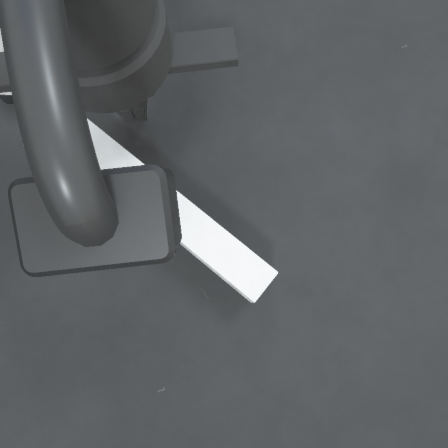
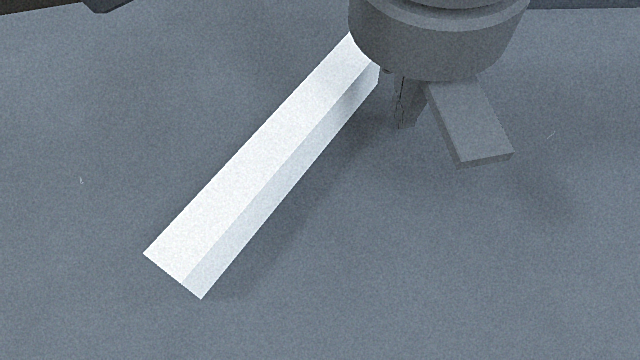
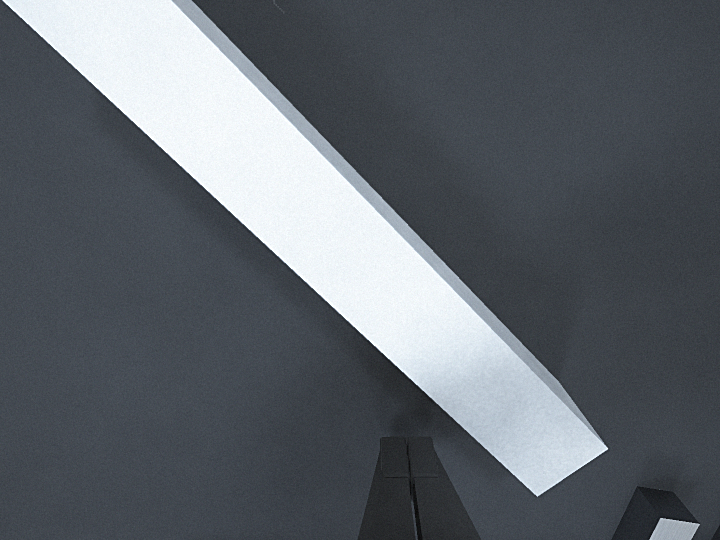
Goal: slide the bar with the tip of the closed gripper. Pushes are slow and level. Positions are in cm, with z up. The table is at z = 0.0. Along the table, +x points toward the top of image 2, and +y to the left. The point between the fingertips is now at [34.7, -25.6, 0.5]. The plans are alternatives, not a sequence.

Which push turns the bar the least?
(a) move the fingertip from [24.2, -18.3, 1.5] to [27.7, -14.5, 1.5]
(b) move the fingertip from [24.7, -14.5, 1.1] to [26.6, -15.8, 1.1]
(b)

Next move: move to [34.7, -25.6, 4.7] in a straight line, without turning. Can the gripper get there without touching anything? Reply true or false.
true

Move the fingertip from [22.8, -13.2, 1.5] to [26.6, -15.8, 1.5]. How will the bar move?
It slides along with almost no turn.
